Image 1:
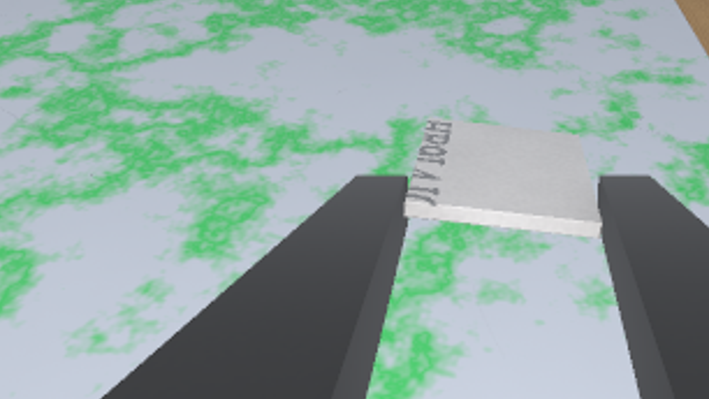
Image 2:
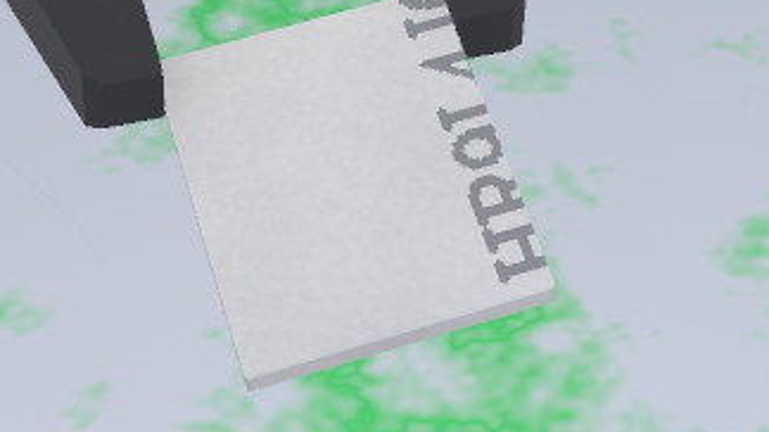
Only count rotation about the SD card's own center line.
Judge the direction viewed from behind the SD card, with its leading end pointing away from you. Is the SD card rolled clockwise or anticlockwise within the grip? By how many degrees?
Clockwise, 7.0°
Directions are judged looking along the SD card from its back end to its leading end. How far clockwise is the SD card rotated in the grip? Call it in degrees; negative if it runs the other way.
+7.0
